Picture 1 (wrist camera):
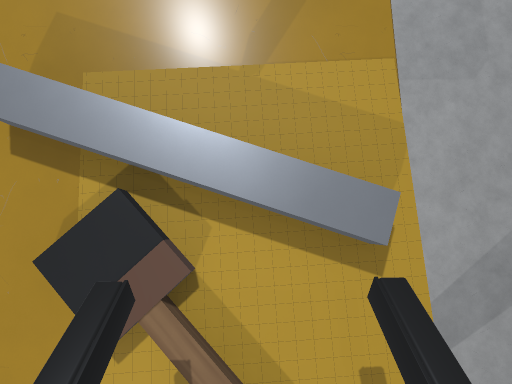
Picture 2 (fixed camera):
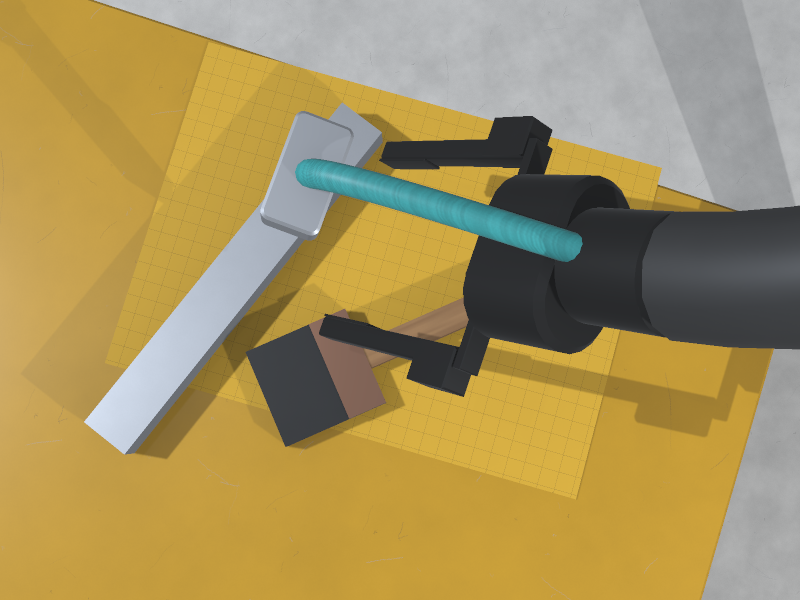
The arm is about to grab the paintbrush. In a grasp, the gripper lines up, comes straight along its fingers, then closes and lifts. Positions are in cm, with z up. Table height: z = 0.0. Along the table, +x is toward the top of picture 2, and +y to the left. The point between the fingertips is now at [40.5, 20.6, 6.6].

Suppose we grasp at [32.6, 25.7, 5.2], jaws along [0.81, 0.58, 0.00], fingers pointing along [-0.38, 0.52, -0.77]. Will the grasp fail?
Yes.
